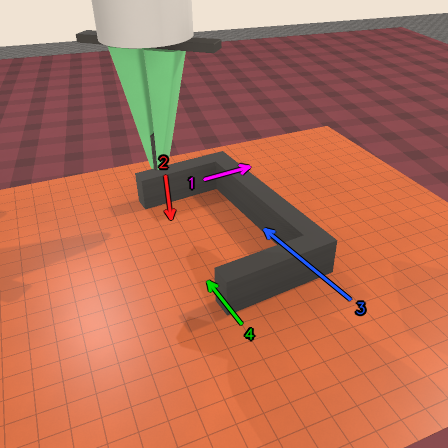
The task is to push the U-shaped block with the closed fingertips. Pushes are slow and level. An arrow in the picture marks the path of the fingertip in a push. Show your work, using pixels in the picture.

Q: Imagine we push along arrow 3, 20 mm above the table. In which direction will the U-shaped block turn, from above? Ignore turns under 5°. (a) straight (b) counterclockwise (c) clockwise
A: Center of mass: [241, 212]
Path: [350, 299] to [265, 229]
Looking along the push, its line passes 3 mm left of the center of mass.
That leaves almost no lever to turn it.
Answer: a
